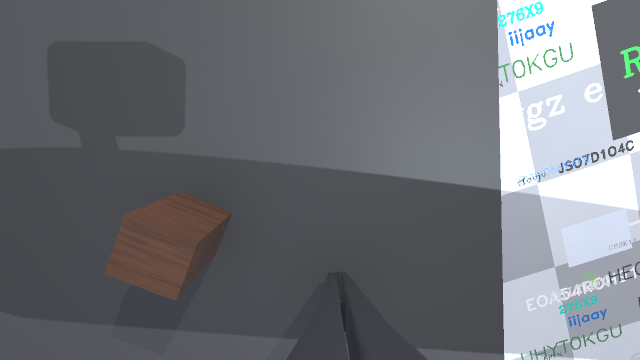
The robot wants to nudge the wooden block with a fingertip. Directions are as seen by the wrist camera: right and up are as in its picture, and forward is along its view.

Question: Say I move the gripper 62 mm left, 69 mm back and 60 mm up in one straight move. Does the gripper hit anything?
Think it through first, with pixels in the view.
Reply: Path of the gripper's tip: (337, 284) to (143, 173)
Height above the table: 6 mm to 64 mm
Nothing is in the way.
Answer: No.

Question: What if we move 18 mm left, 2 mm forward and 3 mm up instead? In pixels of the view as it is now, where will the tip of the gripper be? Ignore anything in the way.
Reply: (306, 276)

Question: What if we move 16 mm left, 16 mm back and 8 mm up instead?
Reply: (306, 279)
